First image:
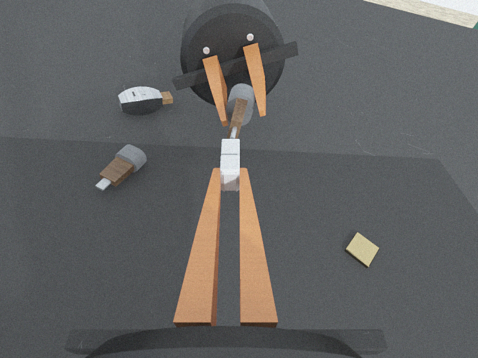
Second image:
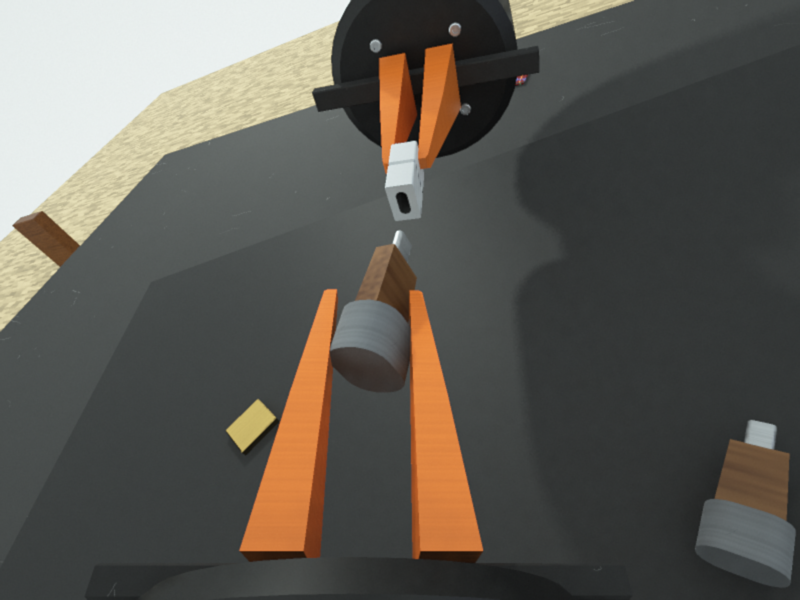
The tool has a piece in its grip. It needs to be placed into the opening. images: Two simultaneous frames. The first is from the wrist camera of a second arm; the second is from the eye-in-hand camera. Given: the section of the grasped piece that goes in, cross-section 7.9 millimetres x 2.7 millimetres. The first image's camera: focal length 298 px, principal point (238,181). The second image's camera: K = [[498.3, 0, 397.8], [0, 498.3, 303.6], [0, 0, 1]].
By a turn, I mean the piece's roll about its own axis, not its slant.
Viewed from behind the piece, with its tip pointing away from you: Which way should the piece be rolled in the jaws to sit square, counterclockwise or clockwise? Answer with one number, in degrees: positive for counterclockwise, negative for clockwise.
-28
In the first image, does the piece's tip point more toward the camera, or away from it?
toward
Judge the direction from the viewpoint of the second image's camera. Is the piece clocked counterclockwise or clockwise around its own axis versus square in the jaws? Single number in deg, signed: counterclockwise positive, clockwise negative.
28
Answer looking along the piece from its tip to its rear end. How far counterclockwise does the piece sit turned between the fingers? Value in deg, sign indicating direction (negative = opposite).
-28
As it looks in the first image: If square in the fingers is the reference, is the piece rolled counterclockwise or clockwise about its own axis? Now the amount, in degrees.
28 deg clockwise
